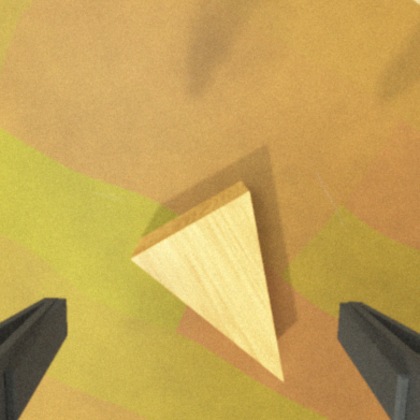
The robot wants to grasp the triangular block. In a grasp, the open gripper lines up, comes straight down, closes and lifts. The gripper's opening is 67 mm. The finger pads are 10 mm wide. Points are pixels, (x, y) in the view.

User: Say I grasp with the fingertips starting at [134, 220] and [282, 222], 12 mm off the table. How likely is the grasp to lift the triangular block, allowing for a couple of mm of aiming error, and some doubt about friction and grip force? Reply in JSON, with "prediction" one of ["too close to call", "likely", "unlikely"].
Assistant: {"prediction": "too close to call"}
